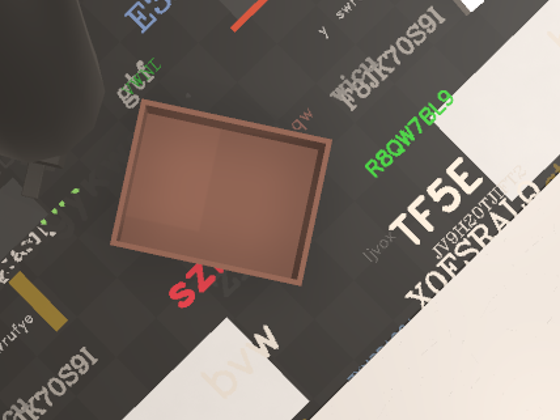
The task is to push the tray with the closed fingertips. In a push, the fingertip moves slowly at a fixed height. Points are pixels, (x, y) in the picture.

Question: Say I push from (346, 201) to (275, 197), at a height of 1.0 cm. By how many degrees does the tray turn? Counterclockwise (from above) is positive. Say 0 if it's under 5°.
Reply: 0
